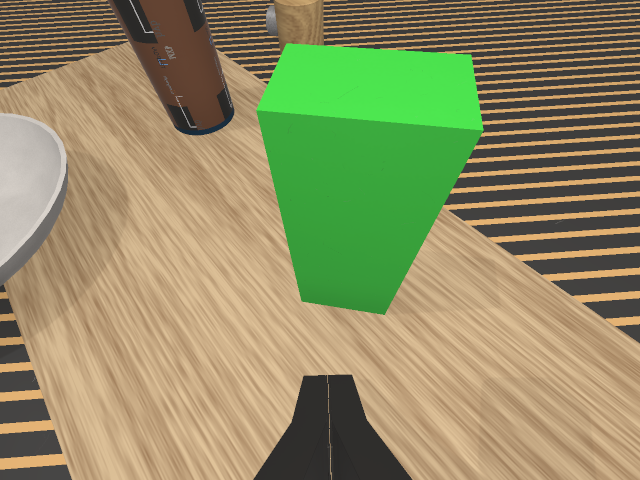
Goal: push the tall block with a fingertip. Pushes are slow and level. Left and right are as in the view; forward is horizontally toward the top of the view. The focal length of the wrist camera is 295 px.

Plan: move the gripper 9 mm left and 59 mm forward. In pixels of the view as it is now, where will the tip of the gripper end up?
(310, 276)

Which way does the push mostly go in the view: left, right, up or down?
up

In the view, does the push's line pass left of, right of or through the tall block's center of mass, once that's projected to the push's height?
Left of it

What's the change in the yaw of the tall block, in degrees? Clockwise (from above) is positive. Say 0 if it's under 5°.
38
